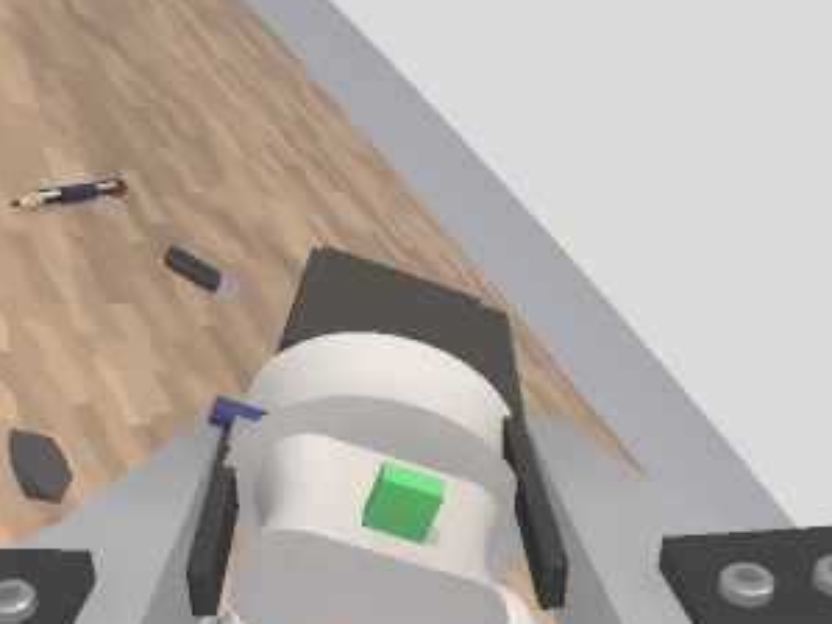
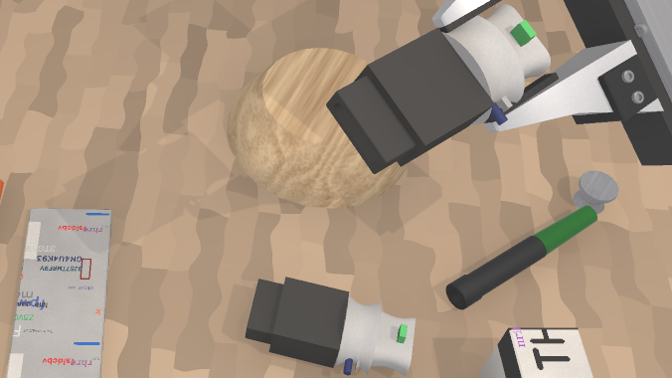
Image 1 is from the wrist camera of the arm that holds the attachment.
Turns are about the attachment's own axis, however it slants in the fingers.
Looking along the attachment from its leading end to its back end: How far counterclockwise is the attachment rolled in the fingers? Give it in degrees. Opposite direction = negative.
20

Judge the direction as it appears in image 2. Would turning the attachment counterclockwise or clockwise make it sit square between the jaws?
Clockwise

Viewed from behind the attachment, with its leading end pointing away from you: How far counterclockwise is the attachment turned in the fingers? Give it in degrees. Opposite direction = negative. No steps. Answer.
-20

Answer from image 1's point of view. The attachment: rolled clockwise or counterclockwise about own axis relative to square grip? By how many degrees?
Clockwise, 20°
